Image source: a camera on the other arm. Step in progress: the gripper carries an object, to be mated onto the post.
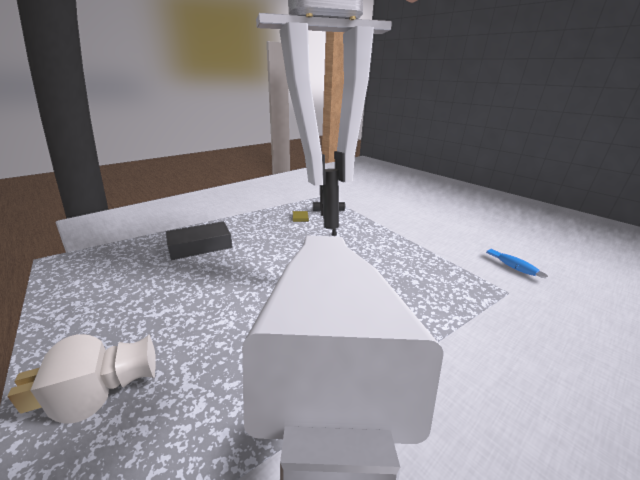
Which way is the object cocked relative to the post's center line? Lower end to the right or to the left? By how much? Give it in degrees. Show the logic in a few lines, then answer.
Lower end at (331, 226)
50 mm back along its center line: (330, 175)
If it were straight, that would be at (333, 176)
The difference has a component of 4.0 px to the left
At about 1.11 px/mm, that's 4.0 / 1.11 = 3.6 mm
Its rear end leans asin(3.6 / 50) = 4° that way, so its lower end points to the right
Answer: right, 4°
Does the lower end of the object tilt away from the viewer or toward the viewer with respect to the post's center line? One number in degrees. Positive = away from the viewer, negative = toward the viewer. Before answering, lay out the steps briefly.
If it were straight, the object would be seen about 64° from end-on
It's seen about 70° from end-on
Its rear end leans 70 - 64 = 6° away from the viewer, so its lower end points toward the viewer
Answer: -6
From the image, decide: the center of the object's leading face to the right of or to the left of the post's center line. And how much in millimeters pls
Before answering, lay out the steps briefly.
Lower end at (331, 226), post at (334, 227)
Gap along the axis ≈ 1.1 mm
Pushed straight on, it lands at (331, 227)
Its miss has a component of 3.3 px to the left
Scale that way ≈ 1.03 px/mm
Offset = 3.3 / 1.03 = 3.2 mm
Answer: left, 3.2 mm
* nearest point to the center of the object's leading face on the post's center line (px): (334, 226)
